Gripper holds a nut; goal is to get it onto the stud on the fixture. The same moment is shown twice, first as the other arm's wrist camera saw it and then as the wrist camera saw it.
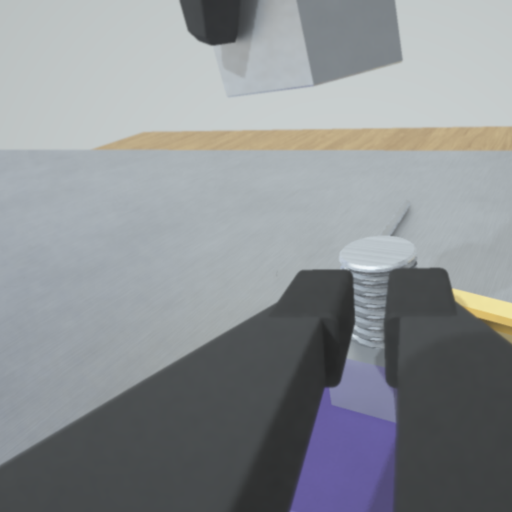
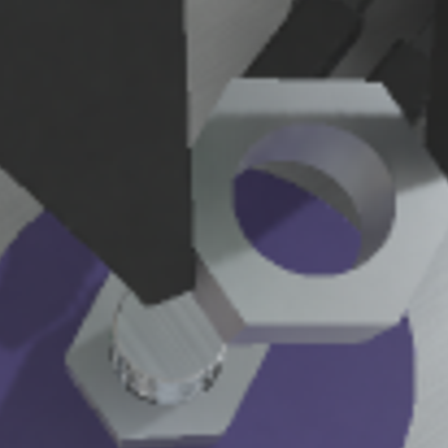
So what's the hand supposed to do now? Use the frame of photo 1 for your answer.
Tilt the nut's top 4.8° right, pivoting on its leading end. Shift the nut 10 mm right and 10 mm away from the camera. Then push it straight on.
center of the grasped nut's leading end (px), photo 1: (314, 75)
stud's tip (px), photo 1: (377, 250)
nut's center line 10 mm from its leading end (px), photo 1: (303, 18)
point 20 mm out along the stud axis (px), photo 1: (371, 171)
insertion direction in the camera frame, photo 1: [0.10, 0.89, 0.45]
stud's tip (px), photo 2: (172, 326)
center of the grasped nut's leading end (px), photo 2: (287, 229)
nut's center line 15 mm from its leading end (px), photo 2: (311, 202)
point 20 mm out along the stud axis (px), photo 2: (177, 299)
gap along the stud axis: 43 mm
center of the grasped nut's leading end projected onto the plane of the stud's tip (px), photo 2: (254, 300)
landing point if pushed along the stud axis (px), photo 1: (338, 272)
